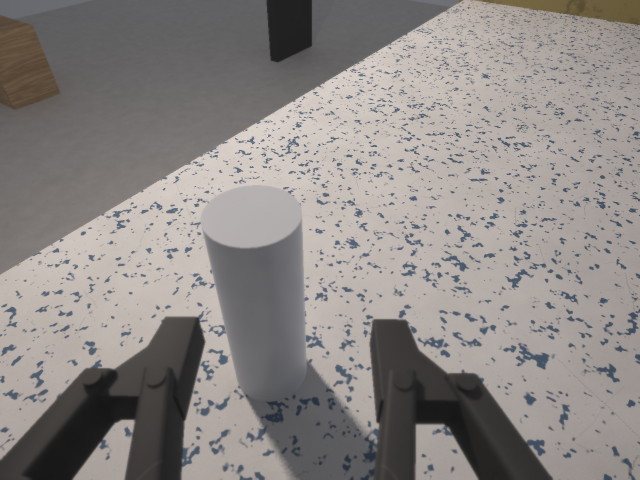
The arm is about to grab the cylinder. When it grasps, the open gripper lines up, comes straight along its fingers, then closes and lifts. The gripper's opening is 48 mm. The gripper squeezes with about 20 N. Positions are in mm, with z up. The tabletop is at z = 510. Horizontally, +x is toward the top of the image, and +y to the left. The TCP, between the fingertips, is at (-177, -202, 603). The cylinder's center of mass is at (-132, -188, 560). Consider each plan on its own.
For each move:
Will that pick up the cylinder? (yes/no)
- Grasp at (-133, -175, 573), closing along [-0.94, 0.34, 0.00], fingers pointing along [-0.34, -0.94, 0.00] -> no
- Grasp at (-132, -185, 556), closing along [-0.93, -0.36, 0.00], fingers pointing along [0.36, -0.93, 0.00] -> yes
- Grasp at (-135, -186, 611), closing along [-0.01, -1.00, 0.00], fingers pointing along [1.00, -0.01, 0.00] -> yes
